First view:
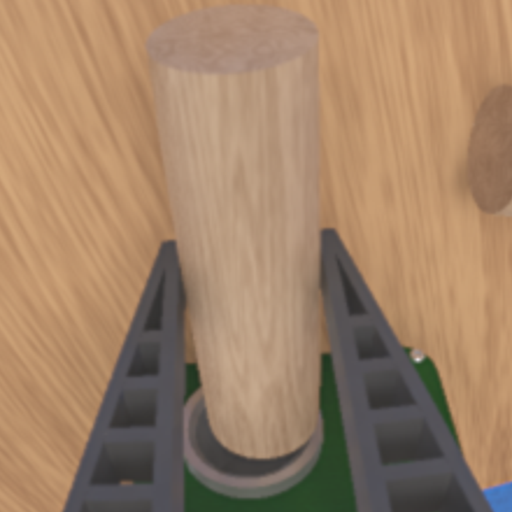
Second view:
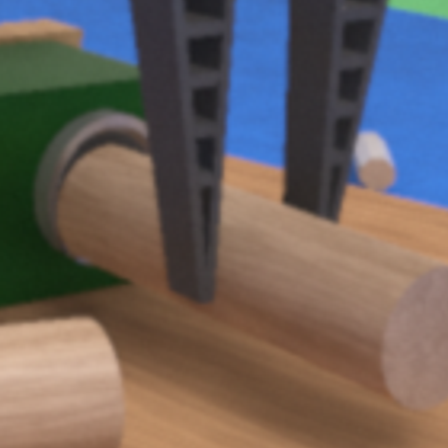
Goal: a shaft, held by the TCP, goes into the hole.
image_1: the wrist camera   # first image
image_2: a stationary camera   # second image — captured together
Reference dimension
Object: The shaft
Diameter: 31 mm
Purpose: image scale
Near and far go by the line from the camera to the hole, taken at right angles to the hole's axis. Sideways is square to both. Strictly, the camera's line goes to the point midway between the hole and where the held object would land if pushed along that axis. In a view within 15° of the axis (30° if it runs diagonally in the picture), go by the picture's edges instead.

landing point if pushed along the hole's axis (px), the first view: (264, 418)
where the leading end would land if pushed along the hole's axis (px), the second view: (97, 200)
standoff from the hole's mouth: 3.0 mm
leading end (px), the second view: (104, 203)
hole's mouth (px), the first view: (249, 425)
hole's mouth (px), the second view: (110, 190)
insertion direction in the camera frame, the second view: [-0.52, -0.14, 0.85]
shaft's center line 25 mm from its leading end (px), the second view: (165, 228)
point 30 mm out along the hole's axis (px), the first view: (242, 358)
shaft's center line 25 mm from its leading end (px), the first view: (258, 356)
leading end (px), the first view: (263, 412)
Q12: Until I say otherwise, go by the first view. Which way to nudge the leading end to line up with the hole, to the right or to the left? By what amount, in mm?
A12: 4.2 mm left
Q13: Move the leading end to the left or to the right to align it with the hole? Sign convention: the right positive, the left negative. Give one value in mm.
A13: -4.2
